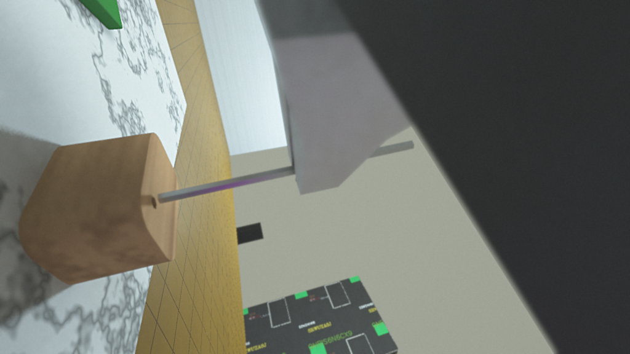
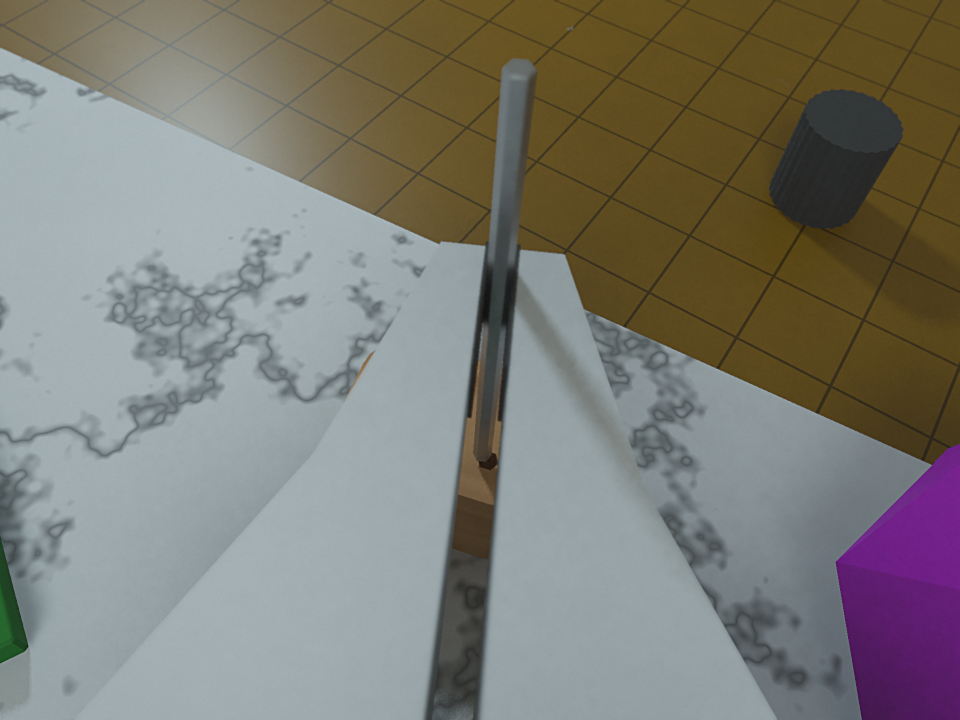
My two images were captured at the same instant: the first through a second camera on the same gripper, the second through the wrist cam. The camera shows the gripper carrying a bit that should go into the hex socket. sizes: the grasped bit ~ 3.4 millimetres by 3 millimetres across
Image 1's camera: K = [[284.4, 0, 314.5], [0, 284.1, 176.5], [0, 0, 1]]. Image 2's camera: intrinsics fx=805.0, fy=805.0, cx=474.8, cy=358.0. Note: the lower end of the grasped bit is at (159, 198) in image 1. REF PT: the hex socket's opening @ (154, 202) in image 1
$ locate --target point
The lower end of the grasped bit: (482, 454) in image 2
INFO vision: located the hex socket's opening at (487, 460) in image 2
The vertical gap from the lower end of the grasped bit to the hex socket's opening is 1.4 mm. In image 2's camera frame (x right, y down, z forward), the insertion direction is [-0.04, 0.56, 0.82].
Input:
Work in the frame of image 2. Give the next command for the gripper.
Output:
Turn the bit 12 degrees clockwise, as seen from its tail end. Move the bit 1.2 mm right. Then slide it straight in.
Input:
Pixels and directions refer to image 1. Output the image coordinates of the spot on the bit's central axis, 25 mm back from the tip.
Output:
(243, 180)
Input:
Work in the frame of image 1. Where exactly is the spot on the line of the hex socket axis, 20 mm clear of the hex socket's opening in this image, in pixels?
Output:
(223, 188)
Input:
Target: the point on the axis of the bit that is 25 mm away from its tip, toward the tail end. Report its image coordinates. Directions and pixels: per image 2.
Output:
(488, 385)
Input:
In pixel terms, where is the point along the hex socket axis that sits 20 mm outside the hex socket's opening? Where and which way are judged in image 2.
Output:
(494, 404)
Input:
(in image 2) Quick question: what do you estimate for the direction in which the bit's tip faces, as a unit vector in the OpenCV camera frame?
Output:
[-0.04, 0.54, 0.84]
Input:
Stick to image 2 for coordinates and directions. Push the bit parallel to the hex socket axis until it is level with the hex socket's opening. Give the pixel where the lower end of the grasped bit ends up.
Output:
(481, 458)
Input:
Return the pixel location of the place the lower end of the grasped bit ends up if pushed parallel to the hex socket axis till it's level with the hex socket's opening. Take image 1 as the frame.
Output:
(154, 199)
